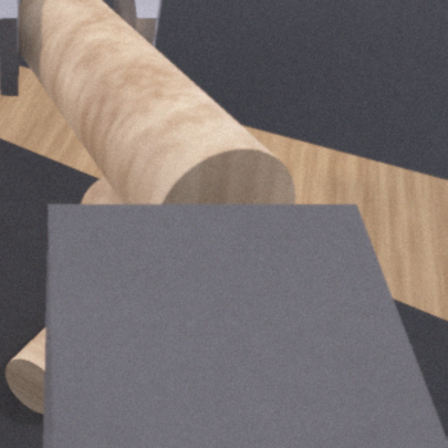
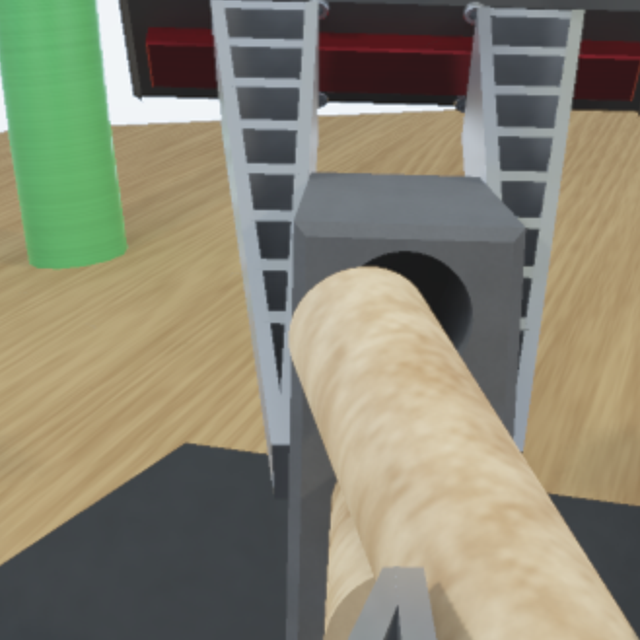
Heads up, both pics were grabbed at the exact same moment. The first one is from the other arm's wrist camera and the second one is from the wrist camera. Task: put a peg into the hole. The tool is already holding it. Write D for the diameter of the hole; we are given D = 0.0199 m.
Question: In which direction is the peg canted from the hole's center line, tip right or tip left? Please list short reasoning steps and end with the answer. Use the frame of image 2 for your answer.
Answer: Tip at x=359, y=332
50 mm back along its center line: x=472, y=560
If it were straight, that would be at x=360, y=454
The difference has a component of 114.7 px right
At about 10.19 px/mm, that's 114.7 / 10.19 = 11.3 mm
Its back end leans asin(11.3 / 50) = 13° that way, so its tip points left
Answer: Left
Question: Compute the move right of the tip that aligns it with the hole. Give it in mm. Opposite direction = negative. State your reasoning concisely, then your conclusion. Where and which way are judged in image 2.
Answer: Tip at x=359, y=332, hole at x=404, y=318
Gap along the axis ≈ 9.9 mm
Pushed straight in, it lands at x=359, y=316
Its miss has a component of 44.9 px left
Scale that way ≈ 6.93 px/mm
Offset = 44.9 / 6.93 = 6.5 mm
Answer: 6.5
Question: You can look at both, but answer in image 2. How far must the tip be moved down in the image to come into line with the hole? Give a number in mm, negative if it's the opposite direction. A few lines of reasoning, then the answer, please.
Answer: Tip at x=359, y=332, hole at x=404, y=318
Gap along the axis ≈ 9.9 mm
Pushed straight in, it lands at x=359, y=316
Its miss has a component of 2.1 px up in the image
Scale that way ≈ 6.76 px/mm
Offset = 2.1 / 6.76 = 0.3 mm
Answer: 0.3
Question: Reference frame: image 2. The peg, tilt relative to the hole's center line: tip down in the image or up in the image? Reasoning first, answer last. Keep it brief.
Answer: Tip at x=359, y=332
50 mm back along its center line: x=472, y=560
If it were straight, that would be at x=360, y=454
The difference has a component of 116.6 px down in the image
At about 9.61 px/mm, that's 116.6 / 9.61 = 12.1 mm
Its back end leans asin(12.1 / 50) = 14° that way, so its tip points up in the image
Answer: Up
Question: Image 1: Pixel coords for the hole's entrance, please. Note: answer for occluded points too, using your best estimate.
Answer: x=185, y=275
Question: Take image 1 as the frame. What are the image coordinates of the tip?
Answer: x=225, y=218
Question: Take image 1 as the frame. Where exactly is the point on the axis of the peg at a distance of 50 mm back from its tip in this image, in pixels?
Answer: x=108, y=83
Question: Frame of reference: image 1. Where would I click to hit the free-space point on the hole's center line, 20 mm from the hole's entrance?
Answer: x=167, y=168
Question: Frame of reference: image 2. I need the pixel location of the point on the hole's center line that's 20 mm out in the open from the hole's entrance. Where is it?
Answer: x=410, y=353
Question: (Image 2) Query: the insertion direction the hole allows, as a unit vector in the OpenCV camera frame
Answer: [-0.01, -0.21, 0.98]
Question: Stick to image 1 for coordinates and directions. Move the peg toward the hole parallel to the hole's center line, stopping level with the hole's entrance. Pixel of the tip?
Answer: x=238, y=274
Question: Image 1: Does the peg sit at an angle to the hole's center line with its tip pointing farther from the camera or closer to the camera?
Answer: Closer
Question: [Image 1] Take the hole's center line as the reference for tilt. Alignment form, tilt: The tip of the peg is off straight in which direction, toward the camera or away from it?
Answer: The tip is off straight by 10° toward the camera.
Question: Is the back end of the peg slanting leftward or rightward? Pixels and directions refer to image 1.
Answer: It slants leftward.
